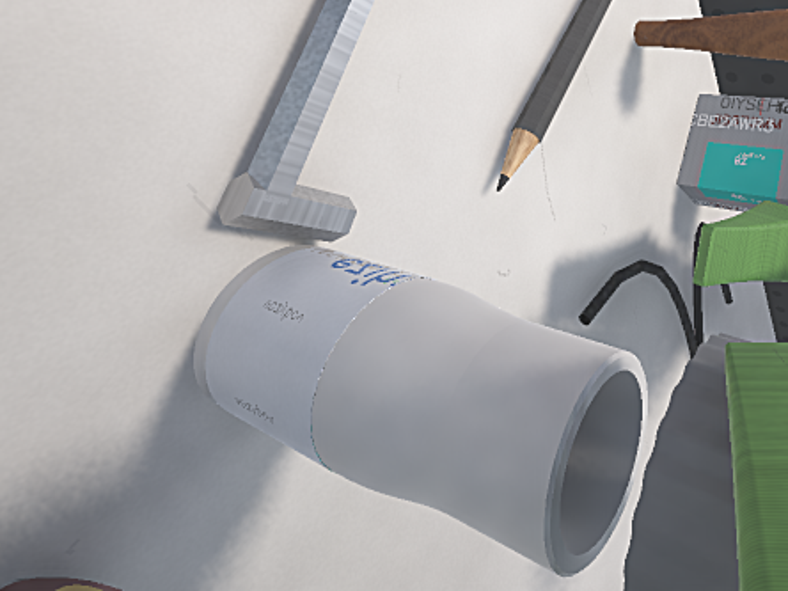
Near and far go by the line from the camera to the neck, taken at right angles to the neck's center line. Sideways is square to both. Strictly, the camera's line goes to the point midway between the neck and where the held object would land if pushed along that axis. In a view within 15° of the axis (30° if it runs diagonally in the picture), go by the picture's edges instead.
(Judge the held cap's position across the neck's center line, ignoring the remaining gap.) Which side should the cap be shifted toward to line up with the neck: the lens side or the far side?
the far side
